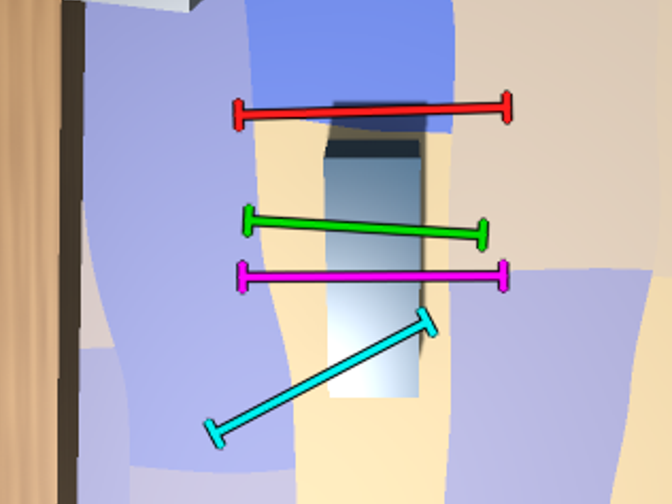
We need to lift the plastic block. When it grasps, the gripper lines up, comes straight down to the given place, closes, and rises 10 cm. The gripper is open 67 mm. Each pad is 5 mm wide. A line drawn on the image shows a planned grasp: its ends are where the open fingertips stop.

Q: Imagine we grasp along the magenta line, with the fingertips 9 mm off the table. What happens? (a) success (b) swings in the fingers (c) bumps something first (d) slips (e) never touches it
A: a
